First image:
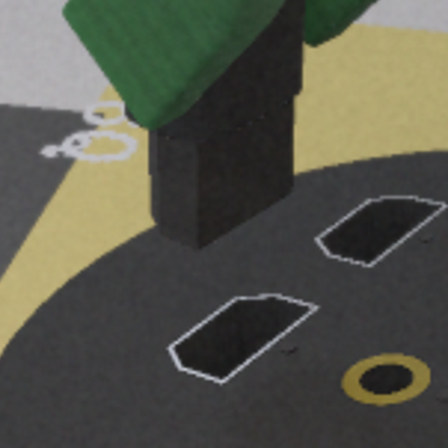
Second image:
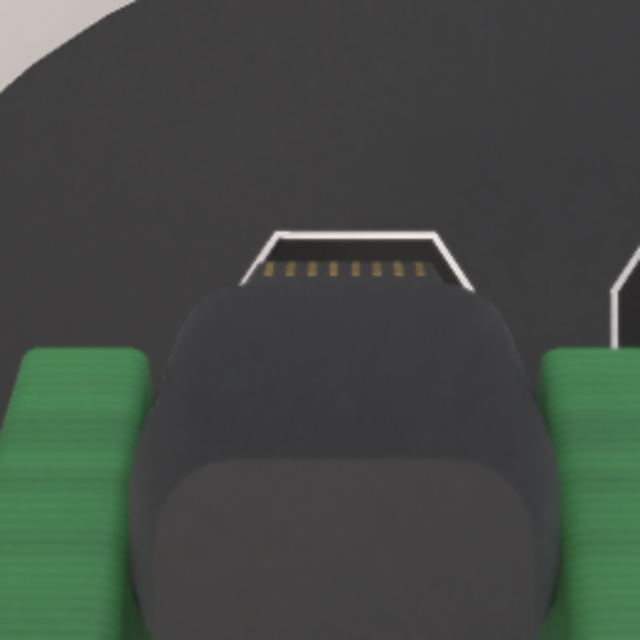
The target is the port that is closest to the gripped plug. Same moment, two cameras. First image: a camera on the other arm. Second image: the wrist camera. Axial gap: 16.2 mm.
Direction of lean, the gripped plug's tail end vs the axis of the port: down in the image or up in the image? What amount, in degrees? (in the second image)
8° down
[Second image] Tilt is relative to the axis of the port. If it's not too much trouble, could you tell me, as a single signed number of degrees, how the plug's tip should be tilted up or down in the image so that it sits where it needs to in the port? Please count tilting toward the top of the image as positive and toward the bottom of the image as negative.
-8°
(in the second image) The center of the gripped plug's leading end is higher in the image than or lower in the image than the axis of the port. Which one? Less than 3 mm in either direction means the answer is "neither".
neither
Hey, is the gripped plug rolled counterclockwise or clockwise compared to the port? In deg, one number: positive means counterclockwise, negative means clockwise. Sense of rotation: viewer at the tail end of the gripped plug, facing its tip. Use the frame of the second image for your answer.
0
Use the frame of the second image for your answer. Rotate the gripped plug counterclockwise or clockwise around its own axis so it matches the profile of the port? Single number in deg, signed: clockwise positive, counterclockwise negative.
0
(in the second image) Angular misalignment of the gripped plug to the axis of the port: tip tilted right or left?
left
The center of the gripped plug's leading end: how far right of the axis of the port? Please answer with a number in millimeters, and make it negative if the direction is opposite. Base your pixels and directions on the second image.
0.0
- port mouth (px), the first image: [236, 333]
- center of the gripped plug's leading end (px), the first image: [215, 209]
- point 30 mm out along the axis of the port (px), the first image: [197, 95]
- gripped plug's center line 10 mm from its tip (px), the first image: [214, 129]
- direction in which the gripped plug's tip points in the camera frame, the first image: [-0.07, 0.86, 0.51]
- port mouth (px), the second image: [355, 304]
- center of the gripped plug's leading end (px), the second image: [344, 329]
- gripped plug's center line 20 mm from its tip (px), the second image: [344, 427]
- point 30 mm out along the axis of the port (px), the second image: [334, 359]
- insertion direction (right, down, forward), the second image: [0.05, 0.14, 0.99]
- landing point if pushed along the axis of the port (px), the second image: [354, 303]
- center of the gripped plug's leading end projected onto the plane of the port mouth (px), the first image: [236, 333]
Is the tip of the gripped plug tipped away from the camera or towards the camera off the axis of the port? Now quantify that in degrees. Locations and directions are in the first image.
4° away
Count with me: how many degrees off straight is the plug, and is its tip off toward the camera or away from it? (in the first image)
4 degrees, away from the camera.
